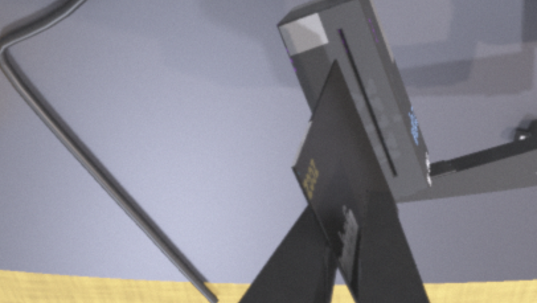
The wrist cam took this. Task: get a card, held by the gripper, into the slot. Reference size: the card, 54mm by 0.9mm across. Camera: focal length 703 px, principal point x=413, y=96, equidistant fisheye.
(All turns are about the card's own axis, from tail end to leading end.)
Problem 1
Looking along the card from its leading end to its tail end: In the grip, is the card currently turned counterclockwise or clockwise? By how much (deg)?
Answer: 22° clockwise

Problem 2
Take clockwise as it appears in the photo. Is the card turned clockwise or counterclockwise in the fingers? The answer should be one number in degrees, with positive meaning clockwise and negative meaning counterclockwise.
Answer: -22

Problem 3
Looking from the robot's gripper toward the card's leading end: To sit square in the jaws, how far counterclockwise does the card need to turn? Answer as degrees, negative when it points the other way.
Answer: -22

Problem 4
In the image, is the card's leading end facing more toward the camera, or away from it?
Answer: Away
